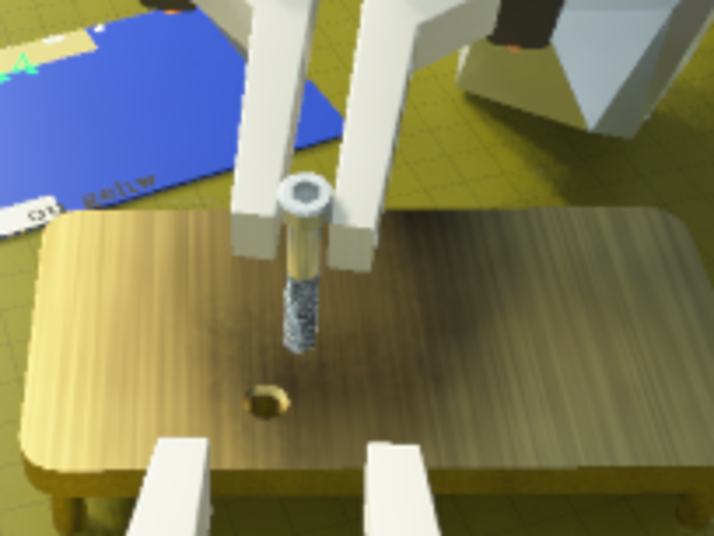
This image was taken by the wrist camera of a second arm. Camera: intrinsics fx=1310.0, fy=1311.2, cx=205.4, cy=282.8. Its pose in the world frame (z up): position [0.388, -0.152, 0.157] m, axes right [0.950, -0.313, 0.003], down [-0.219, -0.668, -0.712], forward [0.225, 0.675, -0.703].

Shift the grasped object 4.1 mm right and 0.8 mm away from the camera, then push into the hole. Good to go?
Not yet. That move goes the wrong way. Tilt the grasped object's rear end 10.2 deg away from the camera, pivoting on its lower end. Shift the grasped object 4.1 mm left and 0.8 mm away from the camera. Then push it straight in.

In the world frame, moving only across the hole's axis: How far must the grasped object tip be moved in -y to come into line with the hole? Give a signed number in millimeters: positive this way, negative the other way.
-2.3

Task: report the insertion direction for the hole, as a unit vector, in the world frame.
[0.00, 0.00, -1.00]

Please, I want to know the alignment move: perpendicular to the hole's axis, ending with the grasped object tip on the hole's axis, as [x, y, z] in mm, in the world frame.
[-3.4, 2.3, 0.0]

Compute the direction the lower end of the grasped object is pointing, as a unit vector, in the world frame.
[0.09, 0.15, -0.98]
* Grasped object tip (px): (300, 340)
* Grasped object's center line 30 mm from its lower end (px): (305, 193)
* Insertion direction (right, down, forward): [0.00, 0.71, 0.70]
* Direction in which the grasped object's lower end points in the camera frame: [0.04, 0.58, 0.81]
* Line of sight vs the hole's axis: 40.3 deg
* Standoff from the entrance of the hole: 13.5 mm
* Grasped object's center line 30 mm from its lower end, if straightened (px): (314, 160)
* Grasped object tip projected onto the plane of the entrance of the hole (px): (295, 408)
